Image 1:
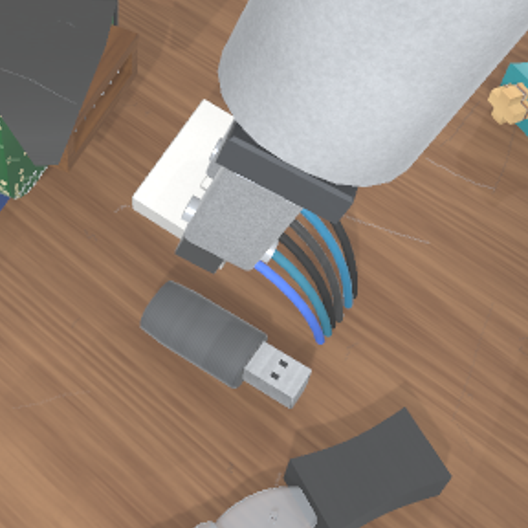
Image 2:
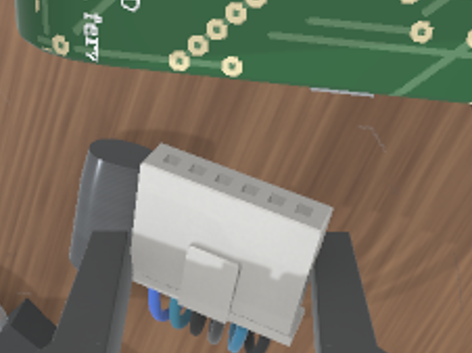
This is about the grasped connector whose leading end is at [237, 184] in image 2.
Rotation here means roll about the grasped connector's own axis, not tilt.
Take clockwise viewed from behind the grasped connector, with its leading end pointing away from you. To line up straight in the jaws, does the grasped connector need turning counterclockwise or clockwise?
clockwise
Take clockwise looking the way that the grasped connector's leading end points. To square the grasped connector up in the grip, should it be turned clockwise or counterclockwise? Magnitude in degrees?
20 degrees clockwise
